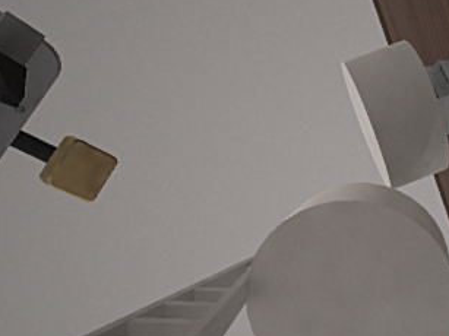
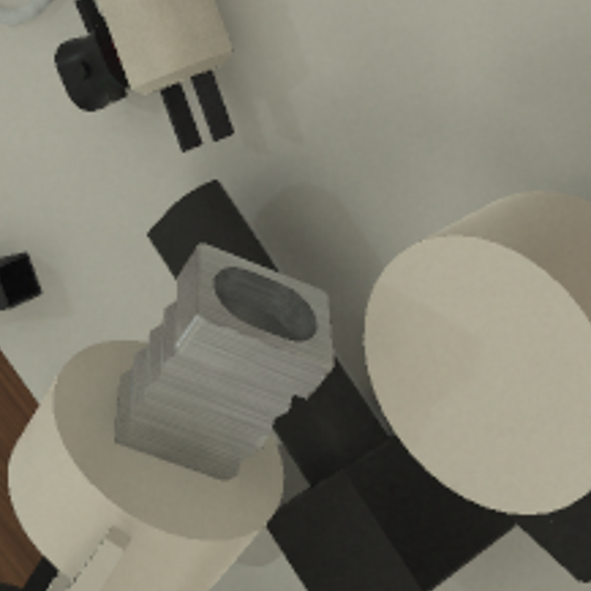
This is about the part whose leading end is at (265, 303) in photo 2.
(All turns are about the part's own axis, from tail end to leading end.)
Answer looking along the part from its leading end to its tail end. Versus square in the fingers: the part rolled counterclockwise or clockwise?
Counterclockwise
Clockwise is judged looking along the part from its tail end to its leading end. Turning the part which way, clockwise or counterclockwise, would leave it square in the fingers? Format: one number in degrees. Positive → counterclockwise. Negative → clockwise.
21
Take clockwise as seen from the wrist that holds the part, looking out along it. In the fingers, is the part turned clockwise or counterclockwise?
Clockwise
